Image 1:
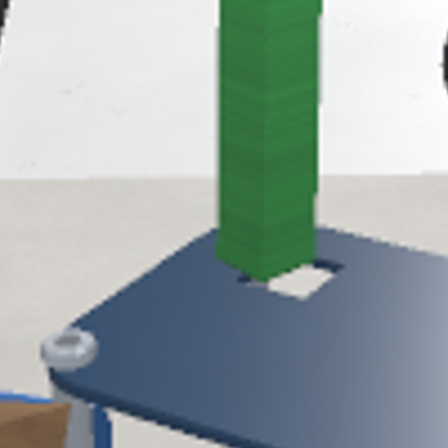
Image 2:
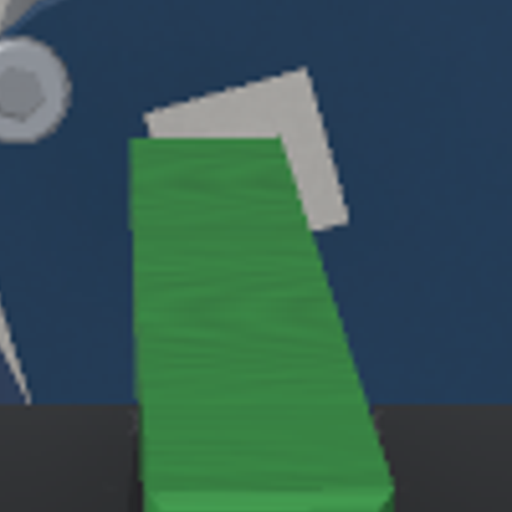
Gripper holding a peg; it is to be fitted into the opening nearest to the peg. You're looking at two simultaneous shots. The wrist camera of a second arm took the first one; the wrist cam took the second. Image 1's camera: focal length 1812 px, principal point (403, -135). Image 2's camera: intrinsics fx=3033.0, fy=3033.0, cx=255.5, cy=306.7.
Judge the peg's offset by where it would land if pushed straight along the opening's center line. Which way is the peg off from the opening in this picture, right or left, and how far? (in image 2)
Left, 2.8 mm
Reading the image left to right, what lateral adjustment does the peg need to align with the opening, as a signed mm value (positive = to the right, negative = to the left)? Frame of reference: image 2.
+2.8 mm
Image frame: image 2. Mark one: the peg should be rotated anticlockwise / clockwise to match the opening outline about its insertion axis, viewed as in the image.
anticlockwise
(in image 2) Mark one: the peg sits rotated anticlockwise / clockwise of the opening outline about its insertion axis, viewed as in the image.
clockwise
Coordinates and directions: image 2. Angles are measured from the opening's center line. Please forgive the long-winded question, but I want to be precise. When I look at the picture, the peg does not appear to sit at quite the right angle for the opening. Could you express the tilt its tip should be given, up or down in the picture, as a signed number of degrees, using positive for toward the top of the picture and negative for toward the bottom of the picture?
+1.8°
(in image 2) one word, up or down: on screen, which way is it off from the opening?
down
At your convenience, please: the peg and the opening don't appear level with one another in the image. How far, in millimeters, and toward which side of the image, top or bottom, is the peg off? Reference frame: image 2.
Toward the bottom, 2.3 mm
